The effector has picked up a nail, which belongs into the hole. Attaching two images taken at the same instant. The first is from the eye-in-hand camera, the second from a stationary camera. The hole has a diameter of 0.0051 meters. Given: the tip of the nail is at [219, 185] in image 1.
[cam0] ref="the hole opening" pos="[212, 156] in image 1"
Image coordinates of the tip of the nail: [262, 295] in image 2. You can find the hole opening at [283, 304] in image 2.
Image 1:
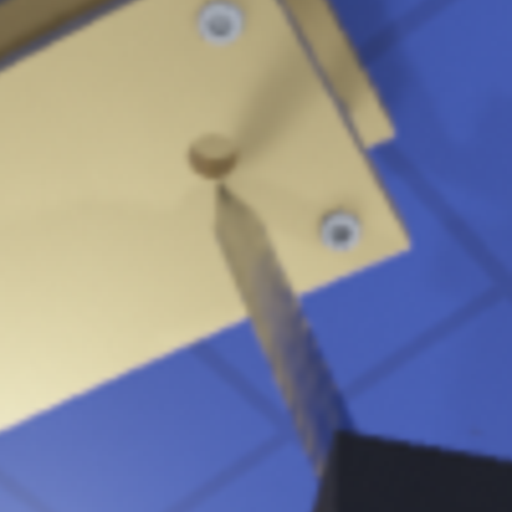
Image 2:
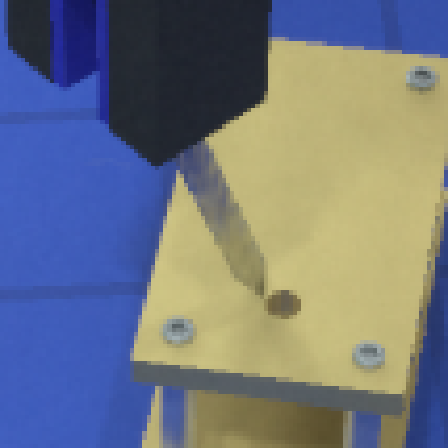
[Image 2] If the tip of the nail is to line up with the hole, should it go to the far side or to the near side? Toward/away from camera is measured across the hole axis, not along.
Near side
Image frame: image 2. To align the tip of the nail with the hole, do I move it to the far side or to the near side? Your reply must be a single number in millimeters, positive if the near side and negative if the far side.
1.3
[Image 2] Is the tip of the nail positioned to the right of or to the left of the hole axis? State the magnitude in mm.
Left, 2.9 mm
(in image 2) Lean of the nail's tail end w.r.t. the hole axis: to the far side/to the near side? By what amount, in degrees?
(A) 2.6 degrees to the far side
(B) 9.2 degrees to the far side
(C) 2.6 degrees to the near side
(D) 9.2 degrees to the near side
D
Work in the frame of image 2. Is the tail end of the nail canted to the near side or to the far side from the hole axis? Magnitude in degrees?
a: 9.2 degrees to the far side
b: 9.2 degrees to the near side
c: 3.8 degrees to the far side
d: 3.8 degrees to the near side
b
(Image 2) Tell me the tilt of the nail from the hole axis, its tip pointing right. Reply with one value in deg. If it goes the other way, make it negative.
16.2
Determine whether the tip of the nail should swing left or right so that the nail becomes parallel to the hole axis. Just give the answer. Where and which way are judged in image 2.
Left
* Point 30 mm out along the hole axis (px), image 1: [196, 318]
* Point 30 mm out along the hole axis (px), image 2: [291, 149]
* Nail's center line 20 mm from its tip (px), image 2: [223, 216]
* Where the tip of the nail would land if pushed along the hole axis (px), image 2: [262, 296]
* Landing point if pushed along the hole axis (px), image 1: [219, 183]
